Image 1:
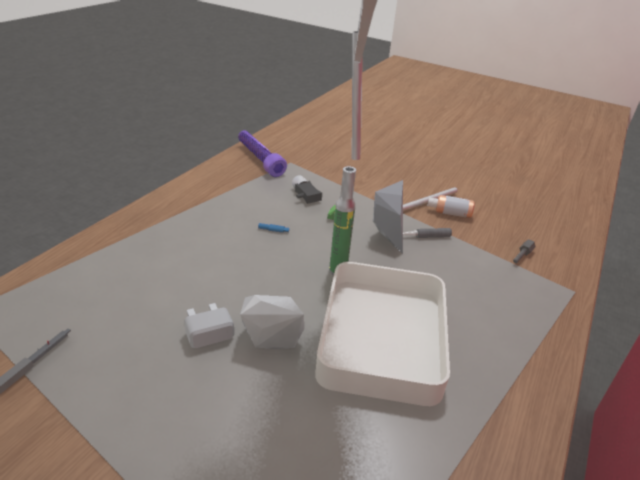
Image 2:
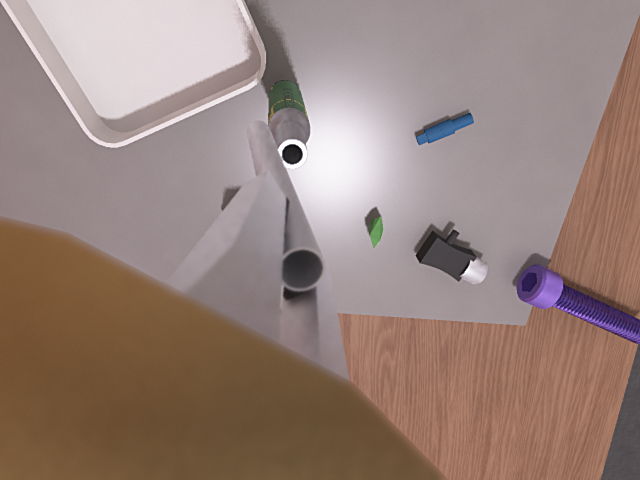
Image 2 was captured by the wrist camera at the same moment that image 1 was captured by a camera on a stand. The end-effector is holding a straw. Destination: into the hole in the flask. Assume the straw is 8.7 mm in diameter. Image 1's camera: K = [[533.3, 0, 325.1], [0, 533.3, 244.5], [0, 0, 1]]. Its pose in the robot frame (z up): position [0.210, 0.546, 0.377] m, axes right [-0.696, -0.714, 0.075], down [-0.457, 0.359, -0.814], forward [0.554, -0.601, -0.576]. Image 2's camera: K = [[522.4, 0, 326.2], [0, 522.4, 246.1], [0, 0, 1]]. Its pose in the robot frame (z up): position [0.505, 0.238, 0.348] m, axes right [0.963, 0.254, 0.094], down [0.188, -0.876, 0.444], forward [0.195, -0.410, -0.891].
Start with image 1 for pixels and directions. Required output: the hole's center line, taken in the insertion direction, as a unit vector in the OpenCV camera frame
[-0.08, 0.81, 0.58]

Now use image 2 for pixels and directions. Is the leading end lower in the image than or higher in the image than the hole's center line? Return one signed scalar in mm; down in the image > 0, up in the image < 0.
-15

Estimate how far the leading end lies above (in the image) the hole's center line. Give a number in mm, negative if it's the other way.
15

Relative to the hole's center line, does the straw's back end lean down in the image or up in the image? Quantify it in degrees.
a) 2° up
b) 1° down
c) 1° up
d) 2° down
a

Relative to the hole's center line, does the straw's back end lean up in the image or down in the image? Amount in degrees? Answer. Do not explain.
Up, 2°

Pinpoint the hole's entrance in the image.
(292, 154)

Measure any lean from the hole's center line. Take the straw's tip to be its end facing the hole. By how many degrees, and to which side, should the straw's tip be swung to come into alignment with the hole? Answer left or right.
5 degrees, right

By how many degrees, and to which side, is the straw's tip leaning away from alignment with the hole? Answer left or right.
5 degrees, left

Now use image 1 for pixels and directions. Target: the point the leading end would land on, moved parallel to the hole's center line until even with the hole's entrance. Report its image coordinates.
(353, 178)

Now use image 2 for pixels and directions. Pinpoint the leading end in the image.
(258, 132)

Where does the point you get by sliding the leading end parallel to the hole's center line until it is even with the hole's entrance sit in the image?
(259, 118)

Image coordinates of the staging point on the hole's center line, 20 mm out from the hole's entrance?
(294, 168)

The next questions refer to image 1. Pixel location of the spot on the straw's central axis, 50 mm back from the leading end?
(356, 107)

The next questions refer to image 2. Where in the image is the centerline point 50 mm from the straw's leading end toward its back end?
(269, 168)

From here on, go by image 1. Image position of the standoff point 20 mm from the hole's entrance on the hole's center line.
(351, 151)

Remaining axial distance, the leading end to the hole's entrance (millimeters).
22 mm

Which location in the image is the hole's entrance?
(349, 169)

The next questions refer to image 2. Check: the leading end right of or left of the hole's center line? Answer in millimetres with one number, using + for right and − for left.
-13

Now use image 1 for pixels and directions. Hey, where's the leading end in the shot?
(356, 158)

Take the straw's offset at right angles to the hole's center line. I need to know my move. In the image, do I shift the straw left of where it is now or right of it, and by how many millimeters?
Left of it, 5 mm
